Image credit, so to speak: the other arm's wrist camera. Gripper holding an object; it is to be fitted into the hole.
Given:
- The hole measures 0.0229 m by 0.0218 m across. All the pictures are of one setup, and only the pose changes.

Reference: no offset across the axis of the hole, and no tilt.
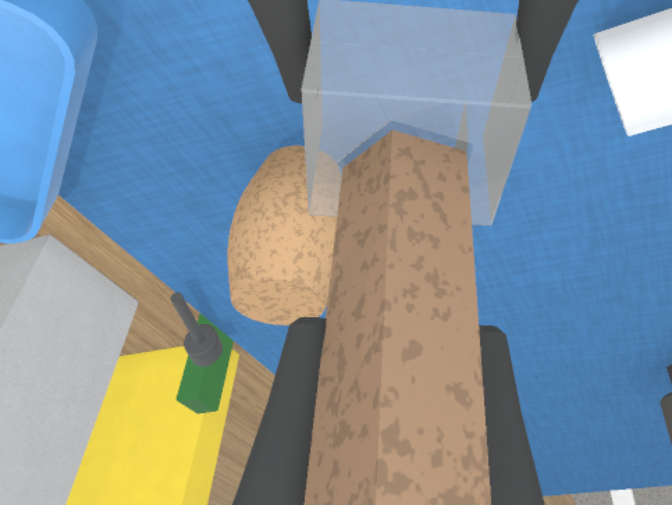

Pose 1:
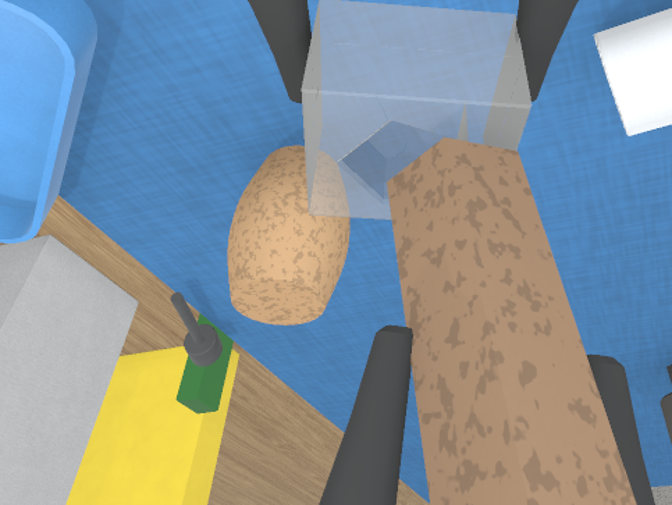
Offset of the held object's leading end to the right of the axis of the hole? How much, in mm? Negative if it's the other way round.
8.0

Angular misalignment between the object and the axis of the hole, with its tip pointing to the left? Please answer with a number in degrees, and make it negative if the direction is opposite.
9

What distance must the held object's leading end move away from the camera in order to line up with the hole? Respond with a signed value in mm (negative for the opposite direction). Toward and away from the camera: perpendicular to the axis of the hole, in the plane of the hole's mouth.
3.4

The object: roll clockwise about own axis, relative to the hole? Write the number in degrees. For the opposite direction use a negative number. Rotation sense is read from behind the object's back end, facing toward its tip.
1
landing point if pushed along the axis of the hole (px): [453, 154]
